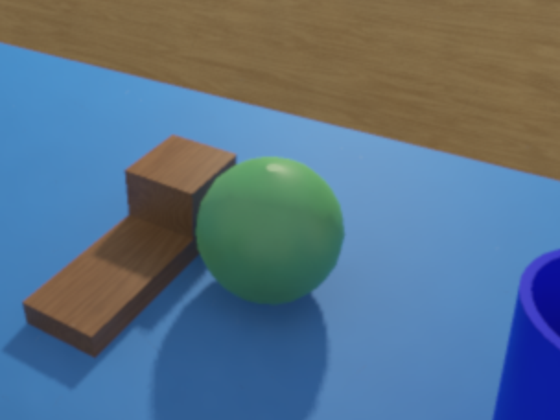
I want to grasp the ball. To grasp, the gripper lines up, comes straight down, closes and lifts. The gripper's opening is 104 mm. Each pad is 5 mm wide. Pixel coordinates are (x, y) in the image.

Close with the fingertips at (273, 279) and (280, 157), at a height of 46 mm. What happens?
It's held firmly, and lifts cleanly.
